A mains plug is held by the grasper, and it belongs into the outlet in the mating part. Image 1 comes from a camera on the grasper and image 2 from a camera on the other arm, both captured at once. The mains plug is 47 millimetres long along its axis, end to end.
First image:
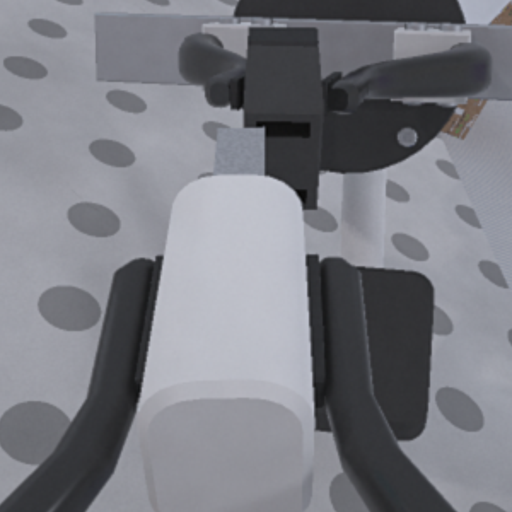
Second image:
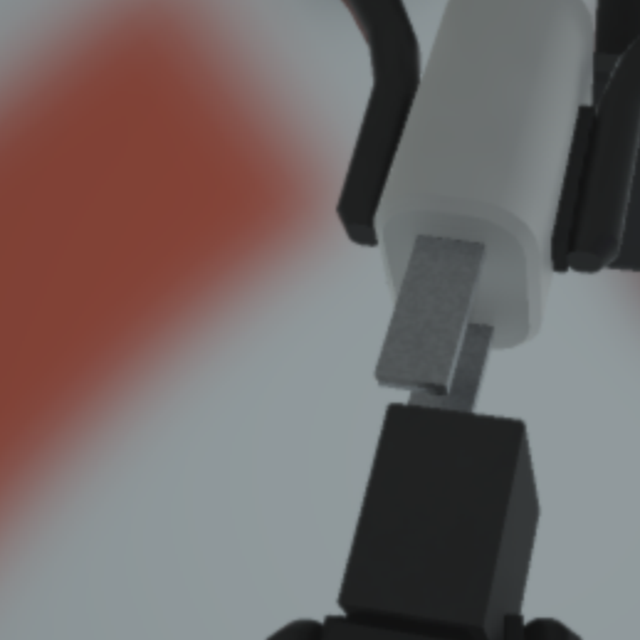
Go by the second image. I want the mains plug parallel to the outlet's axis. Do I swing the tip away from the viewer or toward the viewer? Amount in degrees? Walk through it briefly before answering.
Tip at [418, 426]
30 mm back along its center line: [490, 174]
If it were straight, that would be at [484, 156]
The difference has a component of 16.0 px away from the viewer
At about 6.14 px/mm, that's 16.0 / 6.14 = 2.6 mm
Its tail end leans asin(2.6 / 30) = 5° that way, so its tip points toward the viewer
Answer: 5 degrees away

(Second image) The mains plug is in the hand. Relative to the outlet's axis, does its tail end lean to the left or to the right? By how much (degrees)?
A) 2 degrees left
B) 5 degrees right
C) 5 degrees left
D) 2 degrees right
D

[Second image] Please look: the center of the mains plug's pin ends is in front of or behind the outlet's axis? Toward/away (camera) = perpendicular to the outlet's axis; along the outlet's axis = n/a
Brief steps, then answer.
The second image: tip at [418, 426], outlet at [471, 457]
The first image: tip at [242, 168], outlet at [282, 164]
Let g be the gap along the axis, d the offset away from the second image's camera, and s the offset to the right in the second image
s ≈ -5.1 mm
In the second image it looks 1.7 mm out along the axis: 0.93 g - 0.38 d - 0.01 s = 1.7
In the first image it looks 0.6 mm out along the axis: 0.65 g - 0.74 d - 0.16 s = 0.6
Solving: g = 3.0 mm, d = 2.9 mm
Answer: behind

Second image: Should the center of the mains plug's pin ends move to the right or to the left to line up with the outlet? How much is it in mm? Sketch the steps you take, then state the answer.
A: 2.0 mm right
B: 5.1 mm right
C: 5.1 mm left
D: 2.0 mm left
Tip at [418, 426], outlet at [471, 457]
Gap along the axis ≈ 2.8 mm
Pushed straight in, it lands at [411, 455]
Its miss has a component of 58.3 px to the left
Scale that way ≈ 11.51 px/mm
Offset = 58.3 / 11.51 = 5.1 mm
Answer: B

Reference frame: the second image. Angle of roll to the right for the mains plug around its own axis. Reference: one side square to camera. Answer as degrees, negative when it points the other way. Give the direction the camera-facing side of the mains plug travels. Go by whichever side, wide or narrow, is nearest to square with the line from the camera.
-15

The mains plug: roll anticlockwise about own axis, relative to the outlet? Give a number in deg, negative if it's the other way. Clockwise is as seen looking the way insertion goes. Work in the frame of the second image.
1

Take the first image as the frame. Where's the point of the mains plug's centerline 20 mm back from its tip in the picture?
[238, 266]

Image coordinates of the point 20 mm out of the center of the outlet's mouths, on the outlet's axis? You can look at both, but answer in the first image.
[282, 268]

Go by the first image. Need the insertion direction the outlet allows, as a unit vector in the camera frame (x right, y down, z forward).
[-0.03, -0.62, 0.78]

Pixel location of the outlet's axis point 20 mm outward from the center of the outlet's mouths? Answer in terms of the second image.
[514, 262]

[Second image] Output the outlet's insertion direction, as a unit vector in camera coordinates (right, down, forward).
[-0.19, 0.91, -0.38]

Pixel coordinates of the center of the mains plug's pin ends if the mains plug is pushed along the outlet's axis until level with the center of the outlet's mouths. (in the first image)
[243, 155]

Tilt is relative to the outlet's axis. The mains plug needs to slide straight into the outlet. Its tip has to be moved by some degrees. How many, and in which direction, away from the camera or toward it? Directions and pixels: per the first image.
5 degrees, toward the camera.

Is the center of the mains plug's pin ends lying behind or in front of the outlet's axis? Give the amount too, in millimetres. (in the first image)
1.4 mm in front
